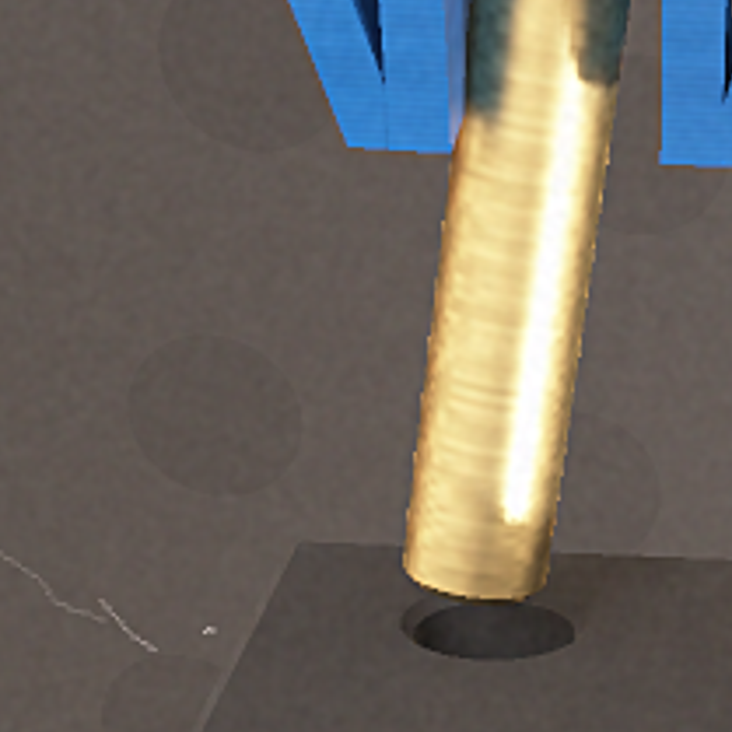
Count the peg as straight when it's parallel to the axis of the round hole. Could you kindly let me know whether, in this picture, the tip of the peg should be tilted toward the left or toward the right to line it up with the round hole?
The tip should be tilted toward the right.

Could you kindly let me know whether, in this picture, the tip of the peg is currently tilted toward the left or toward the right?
The tip is tilted toward the left.

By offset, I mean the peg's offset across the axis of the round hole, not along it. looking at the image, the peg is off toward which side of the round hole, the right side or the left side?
the left side

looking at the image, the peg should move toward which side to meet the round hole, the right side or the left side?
the right side

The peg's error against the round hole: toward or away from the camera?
Toward
